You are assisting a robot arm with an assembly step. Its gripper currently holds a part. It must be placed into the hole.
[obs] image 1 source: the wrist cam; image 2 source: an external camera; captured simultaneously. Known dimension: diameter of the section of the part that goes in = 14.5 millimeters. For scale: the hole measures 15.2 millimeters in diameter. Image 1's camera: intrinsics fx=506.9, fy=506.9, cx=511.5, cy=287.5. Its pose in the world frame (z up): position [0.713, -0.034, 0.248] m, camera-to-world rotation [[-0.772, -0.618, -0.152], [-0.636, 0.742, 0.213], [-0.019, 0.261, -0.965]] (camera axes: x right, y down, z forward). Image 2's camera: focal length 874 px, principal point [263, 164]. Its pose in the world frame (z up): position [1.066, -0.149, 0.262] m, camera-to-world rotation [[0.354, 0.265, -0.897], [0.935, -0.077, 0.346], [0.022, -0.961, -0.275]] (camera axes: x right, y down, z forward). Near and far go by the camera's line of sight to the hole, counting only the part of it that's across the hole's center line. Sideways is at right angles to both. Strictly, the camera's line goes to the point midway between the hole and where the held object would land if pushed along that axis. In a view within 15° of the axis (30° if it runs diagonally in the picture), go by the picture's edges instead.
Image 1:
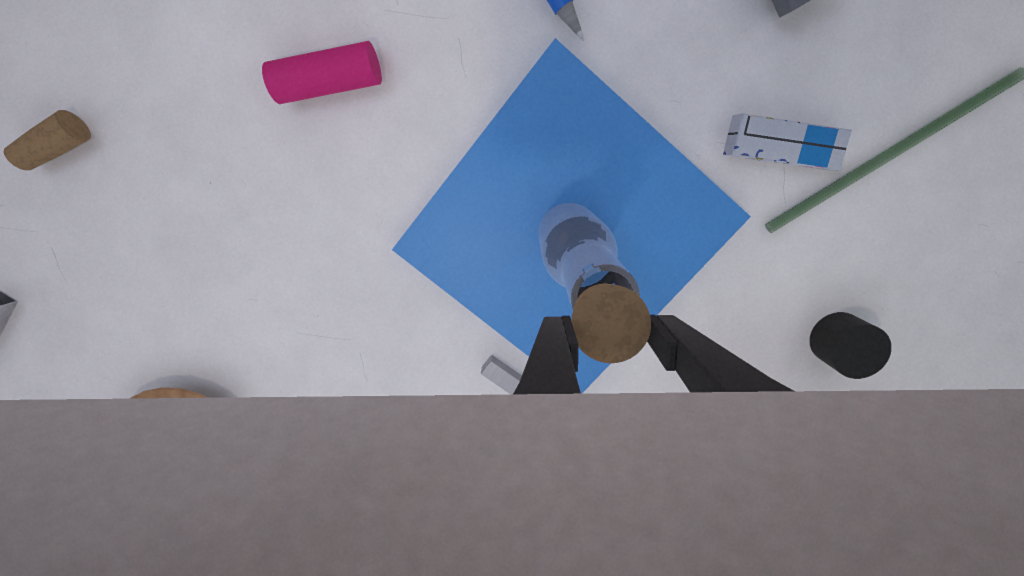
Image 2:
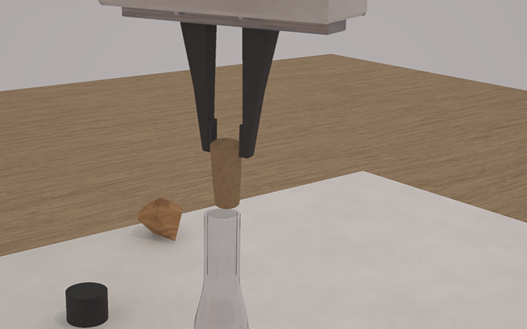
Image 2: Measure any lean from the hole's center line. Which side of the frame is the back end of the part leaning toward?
Left
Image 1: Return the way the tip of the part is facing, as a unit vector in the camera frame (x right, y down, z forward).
[0.11, -0.05, 0.99]
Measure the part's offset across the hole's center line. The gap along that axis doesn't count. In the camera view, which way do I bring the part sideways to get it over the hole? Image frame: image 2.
To the left
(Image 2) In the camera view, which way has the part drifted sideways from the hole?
To the right
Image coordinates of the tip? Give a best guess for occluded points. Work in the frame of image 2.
[227, 202]
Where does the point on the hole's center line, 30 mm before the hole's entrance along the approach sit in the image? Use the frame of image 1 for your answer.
[628, 338]
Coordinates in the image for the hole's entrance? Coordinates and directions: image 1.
[605, 298]
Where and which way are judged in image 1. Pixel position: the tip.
[600, 309]
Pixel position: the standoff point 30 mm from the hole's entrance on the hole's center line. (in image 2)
[222, 156]
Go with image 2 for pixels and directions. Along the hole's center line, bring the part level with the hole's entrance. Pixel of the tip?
[227, 213]
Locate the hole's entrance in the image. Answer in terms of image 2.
[222, 213]
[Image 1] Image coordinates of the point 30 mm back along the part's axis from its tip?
[609, 322]
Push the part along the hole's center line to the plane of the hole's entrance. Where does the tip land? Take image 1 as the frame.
[597, 302]
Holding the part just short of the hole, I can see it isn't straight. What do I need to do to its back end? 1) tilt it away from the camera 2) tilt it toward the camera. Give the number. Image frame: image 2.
1
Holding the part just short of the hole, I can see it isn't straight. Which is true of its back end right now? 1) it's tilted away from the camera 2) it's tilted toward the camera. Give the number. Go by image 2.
2
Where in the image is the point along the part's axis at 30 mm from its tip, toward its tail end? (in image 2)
[226, 149]
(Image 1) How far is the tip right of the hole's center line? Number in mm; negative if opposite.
-2.4
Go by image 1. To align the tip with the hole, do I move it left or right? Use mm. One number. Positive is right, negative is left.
2.4
